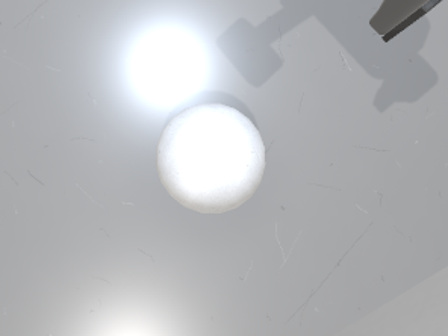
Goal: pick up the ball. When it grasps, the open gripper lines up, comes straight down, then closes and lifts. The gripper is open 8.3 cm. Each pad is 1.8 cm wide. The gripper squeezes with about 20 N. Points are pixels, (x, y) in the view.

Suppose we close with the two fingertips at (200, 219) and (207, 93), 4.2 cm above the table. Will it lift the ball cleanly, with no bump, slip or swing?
Yes.
